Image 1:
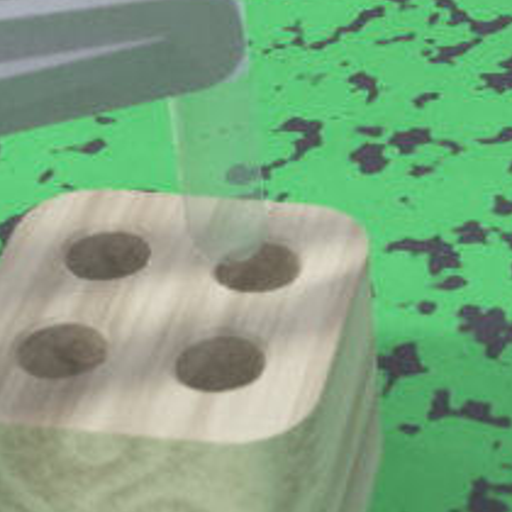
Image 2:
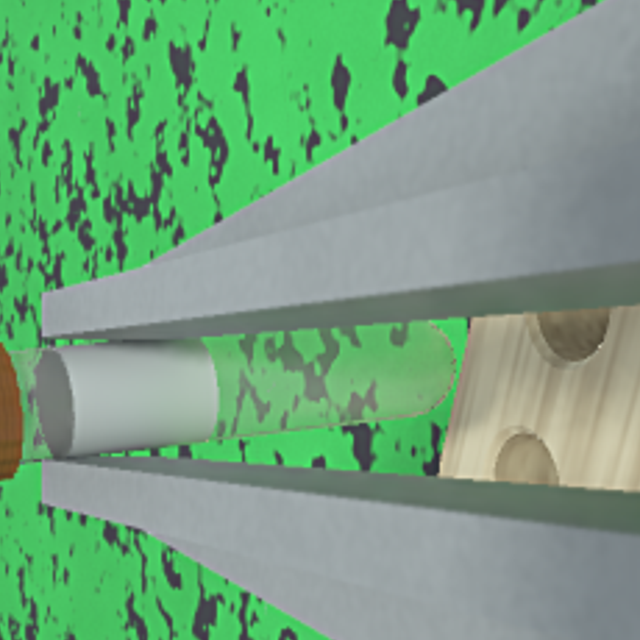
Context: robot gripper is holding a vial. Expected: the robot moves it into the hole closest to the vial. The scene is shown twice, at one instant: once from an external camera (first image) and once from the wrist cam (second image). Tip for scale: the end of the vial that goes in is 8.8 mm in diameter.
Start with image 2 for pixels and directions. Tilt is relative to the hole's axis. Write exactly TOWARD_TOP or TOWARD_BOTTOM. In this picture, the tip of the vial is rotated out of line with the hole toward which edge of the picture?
TOWARD_TOP

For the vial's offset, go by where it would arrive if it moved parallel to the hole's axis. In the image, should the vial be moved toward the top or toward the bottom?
Top

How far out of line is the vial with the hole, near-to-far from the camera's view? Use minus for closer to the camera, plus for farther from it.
+3 mm
